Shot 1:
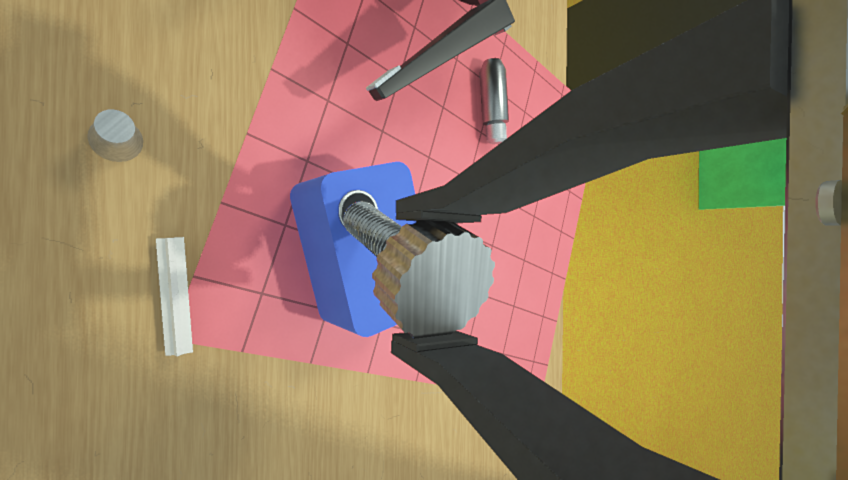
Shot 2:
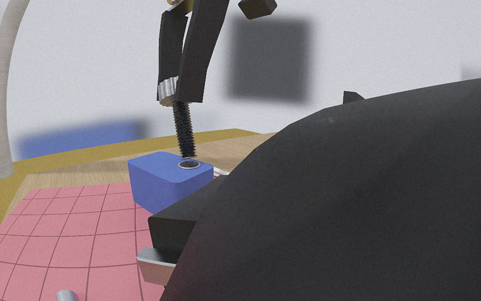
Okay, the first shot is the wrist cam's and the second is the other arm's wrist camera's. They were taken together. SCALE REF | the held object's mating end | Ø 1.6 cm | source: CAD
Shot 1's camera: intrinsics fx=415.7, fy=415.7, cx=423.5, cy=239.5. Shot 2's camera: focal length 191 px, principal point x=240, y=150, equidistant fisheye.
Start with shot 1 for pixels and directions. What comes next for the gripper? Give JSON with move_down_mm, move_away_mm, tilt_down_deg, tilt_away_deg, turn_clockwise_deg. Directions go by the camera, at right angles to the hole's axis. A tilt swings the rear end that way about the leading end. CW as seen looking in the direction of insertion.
{"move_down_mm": -2.7, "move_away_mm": 2.6, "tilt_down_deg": -21, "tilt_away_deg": 4, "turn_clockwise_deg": 0}
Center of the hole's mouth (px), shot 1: x=359, y=211
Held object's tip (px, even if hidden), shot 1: x=359, y=217
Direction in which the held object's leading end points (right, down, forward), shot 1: [-0.52, -0.36, 0.77]
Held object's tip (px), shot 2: x=189, y=158
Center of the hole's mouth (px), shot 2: x=189, y=164
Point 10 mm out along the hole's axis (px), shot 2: x=188, y=153
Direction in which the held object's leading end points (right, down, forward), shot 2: [0.20, 0.98, -0.01]
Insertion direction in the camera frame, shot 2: [-0.05, 0.96, 0.26]
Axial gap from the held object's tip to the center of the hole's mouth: 3.9 mm
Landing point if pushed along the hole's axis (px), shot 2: x=189, y=162
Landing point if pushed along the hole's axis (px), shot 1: x=355, y=217
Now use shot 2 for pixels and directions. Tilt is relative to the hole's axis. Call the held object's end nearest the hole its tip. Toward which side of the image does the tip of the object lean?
Right
